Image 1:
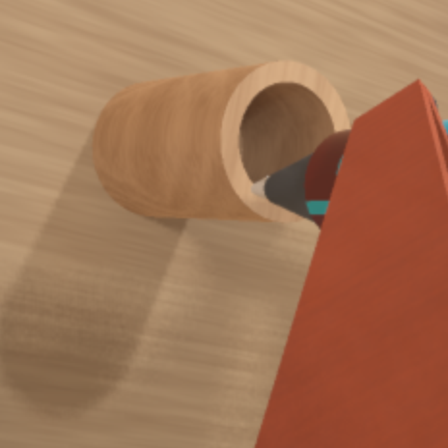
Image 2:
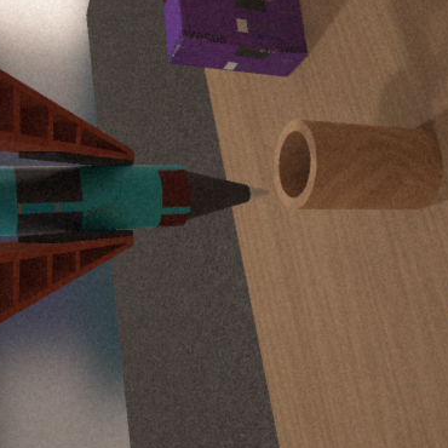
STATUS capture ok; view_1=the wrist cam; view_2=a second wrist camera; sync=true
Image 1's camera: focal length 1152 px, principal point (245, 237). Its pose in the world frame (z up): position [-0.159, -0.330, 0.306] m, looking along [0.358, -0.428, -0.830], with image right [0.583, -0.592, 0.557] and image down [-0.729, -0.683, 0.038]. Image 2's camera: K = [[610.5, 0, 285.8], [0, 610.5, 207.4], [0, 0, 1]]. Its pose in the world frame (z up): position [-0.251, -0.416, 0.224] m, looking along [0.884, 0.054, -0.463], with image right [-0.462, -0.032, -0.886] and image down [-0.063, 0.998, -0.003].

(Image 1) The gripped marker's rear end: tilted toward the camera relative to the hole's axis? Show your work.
If it were straight, the gripped marker would be seen about 34° from end-on
It's seen about 32° from end-on
Its rear end leans 34 - 32 = 2° toward the camera, so its leading end points away from the camera
=> Yes

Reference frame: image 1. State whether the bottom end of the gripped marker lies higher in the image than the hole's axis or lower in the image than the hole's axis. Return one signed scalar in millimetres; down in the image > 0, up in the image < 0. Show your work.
Leading end at (255, 189), hole at (288, 142)
Gap along the axis ≈ 20.9 mm
Pushed straight in, it lands at (192, 188)
Its miss has a component of 44.2 px down in the image
Scale that way ≈ 5.19 px/mm
Offset = 44.2 / 5.19 = 8.5 mm
=> 8.5

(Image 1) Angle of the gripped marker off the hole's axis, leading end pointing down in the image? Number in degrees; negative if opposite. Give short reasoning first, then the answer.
Leading end at (255, 189)
20 mm back along its center line: (321, 187)
If it were straight, that would be at (326, 189)
The difference has a component of 2.0 px up in the image
At about 6.33 px/mm, that's 2.0 / 6.33 = 0.3 mm
Its rear end leans asin(0.3 / 20) = 1° that way, so its leading end points down in the image
=> 1

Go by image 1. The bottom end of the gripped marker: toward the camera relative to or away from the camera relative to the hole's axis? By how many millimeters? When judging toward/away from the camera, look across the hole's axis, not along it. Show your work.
Image 1: leading end at (255, 189), hole at (288, 142)
Image 2: leading end at (267, 192), hole at (293, 164)
Let g be the gap along the axis, d the offset away from image 1's camera, and s the offset downward in image 1
s ≈ 8.5 mm
In image 1 it looks -6.2 mm out along the axis: 0.59 g + 0.81 d - 0.03 s = -6.2
In image 2 it looks 7.8 mm out along the axis: 0.88 g + 0.35 d - 0.32 s = 7.8
Solving: g = 20.9 mm, d = -22.6 mm
=> 22.6 mm toward
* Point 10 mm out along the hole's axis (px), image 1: (319, 140)
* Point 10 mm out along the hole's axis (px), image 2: (268, 163)
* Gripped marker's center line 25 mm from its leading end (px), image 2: (190, 195)
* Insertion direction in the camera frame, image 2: [0.89, 0.00, 0.46]
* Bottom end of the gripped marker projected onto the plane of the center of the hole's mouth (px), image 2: (325, 193)

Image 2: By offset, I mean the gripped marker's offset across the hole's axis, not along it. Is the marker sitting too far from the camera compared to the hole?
No

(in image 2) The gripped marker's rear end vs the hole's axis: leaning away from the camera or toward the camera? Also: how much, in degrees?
1 deg toward
